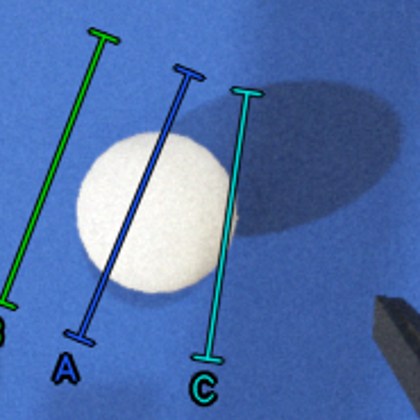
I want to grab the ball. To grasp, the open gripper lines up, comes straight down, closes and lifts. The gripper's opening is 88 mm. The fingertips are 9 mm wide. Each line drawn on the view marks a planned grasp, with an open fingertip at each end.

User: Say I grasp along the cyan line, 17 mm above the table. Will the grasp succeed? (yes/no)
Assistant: no
